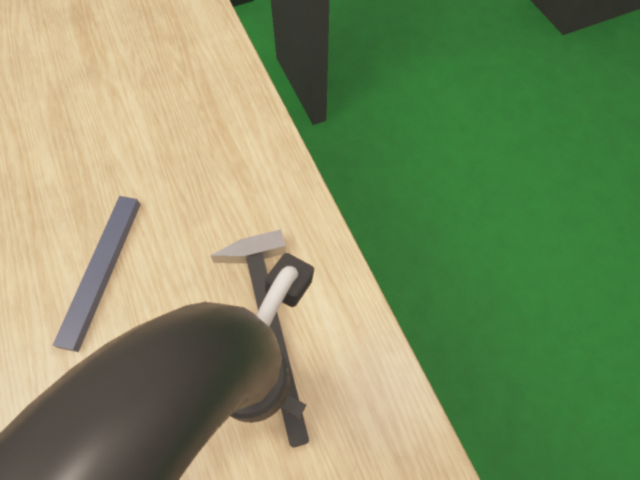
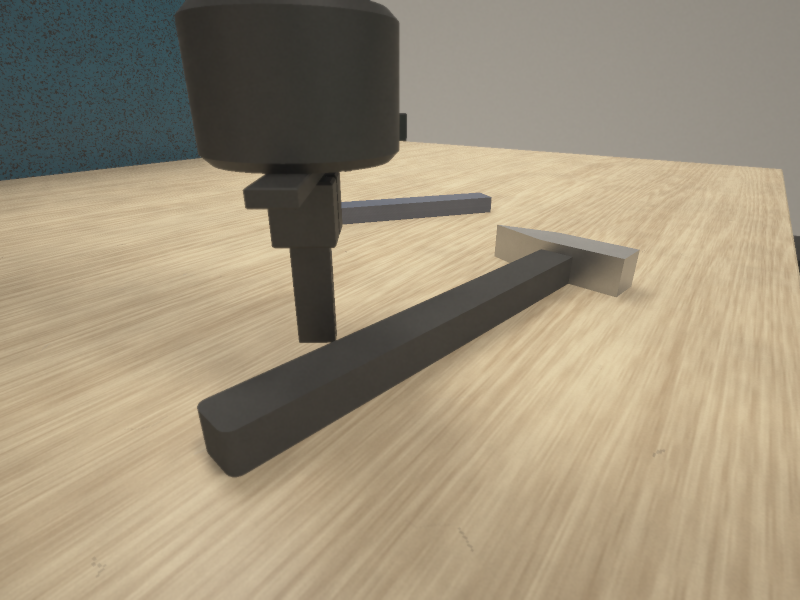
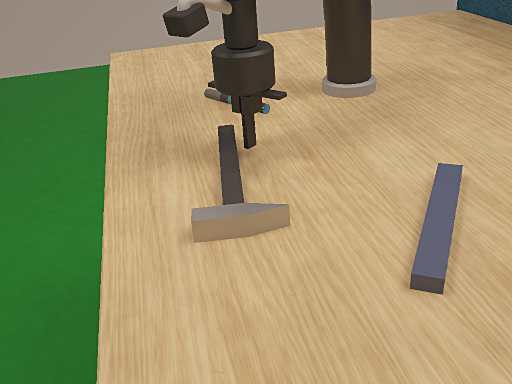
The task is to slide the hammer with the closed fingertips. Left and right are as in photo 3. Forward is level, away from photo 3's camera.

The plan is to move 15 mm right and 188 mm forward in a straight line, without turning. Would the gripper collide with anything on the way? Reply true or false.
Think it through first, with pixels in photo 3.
Path of the gripper's tip: (250, 146) to (261, 98)
Height above the table: 11 mm to 11 mm
After 136 mm, a finger hits the marker at (263, 108).
Answer: true
